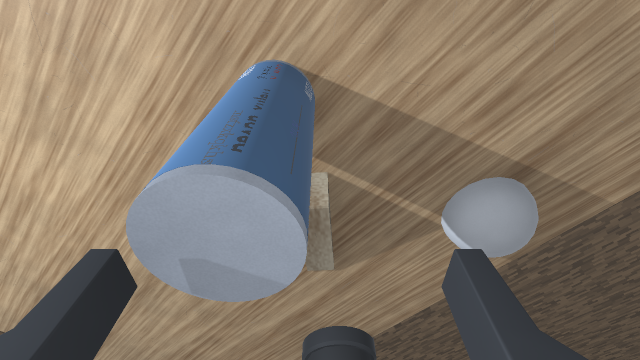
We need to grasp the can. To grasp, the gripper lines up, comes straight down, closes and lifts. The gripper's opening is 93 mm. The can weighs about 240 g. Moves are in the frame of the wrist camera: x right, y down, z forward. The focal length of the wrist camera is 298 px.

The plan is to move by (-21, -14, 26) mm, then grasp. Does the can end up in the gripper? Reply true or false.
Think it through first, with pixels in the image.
Open fingertips: (117, 211) and (362, 211)
Their height above the table: 110 mm
Way in: clear.
The fingers overlap it by 24 mm from their tips.
Width at the pads: 52 mm
Once gripped, the pads press on it head-on.
Weight: about 240 g
Center of mass: (258, 146), 6 mm horizontally from the middle of where it's gripped
The pads can hold that.
Answer: true
